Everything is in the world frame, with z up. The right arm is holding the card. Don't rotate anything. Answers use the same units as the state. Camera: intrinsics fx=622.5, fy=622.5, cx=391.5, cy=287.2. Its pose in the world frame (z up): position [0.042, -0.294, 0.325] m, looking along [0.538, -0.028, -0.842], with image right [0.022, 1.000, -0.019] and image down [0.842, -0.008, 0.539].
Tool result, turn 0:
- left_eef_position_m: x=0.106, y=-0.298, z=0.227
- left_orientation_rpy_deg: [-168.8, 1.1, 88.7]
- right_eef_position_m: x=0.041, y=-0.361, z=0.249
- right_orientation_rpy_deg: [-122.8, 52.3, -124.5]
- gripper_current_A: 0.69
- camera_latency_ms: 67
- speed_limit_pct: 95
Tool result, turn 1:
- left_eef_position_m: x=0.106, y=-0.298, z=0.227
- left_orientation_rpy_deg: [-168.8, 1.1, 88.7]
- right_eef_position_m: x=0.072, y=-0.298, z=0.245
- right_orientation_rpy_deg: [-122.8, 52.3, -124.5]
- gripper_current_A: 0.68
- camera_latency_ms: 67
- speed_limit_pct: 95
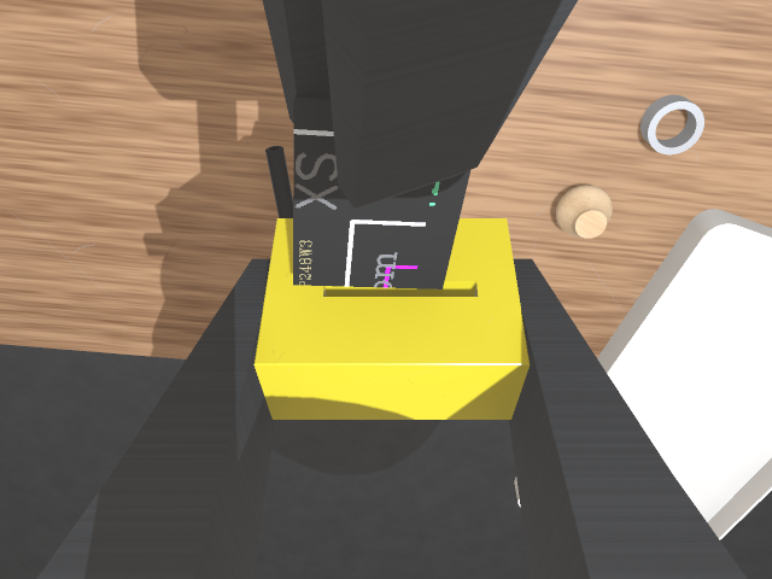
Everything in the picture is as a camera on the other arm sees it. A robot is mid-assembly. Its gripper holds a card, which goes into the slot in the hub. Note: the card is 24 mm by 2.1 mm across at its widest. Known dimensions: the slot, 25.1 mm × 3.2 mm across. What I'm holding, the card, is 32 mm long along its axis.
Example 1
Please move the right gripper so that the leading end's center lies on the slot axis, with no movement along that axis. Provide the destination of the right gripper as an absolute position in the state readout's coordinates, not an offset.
x=0.072, y=-0.293, z=0.245
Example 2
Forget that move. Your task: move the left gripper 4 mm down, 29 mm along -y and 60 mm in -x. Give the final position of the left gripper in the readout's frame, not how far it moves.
x=0.046, y=-0.327, z=0.223
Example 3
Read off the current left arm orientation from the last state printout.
[-168.8, 1.1, 88.7]
